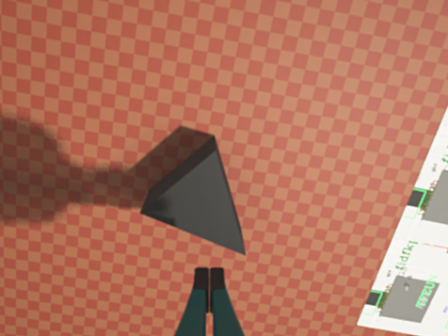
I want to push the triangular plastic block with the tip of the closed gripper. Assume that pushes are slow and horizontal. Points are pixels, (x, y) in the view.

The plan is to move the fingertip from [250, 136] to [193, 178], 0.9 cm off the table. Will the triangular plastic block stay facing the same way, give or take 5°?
No
